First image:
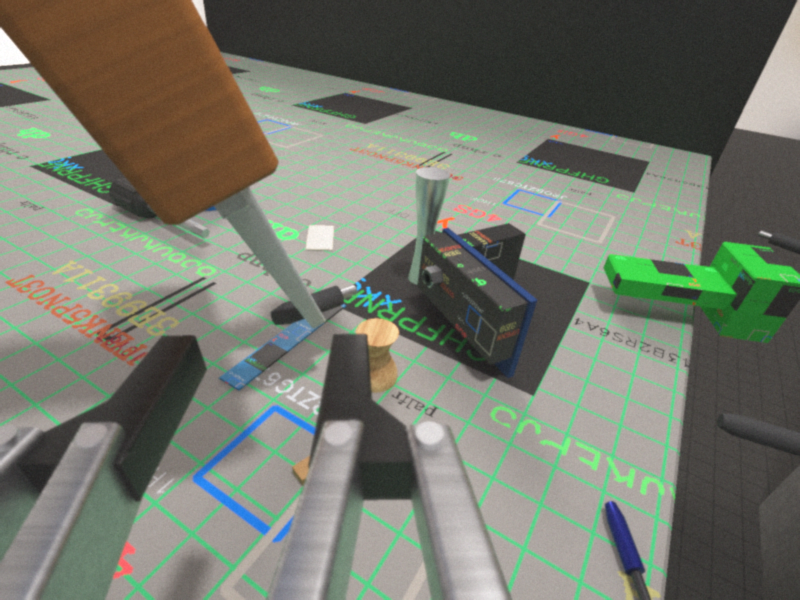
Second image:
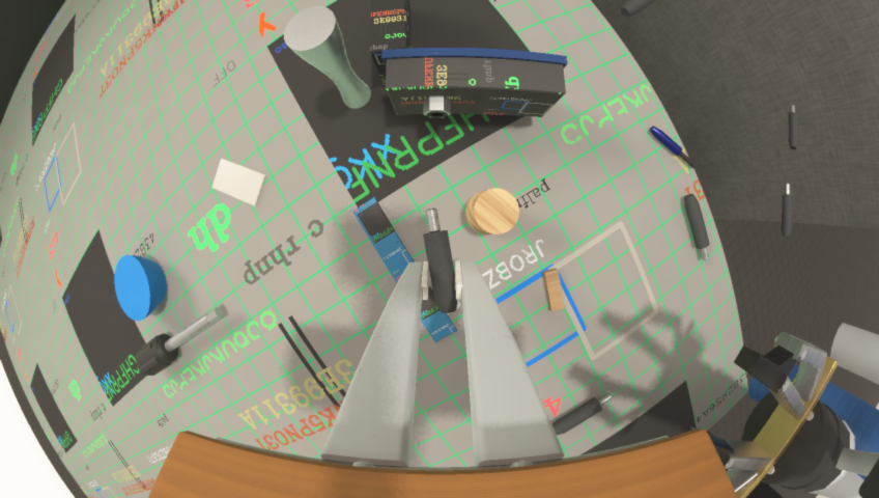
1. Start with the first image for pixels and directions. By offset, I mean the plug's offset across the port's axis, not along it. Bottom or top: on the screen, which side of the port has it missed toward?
top

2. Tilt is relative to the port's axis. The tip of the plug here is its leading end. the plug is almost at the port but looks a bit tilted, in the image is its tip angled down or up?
its tip is angled up.

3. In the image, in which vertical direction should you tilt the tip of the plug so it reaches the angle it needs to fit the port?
Down

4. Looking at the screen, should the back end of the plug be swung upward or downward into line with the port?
upward

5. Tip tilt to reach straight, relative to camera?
7° toward the camera.

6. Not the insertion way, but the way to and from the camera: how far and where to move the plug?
2 mm closer to the camera

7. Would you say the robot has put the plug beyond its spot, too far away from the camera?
Yes

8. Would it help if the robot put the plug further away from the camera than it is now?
No
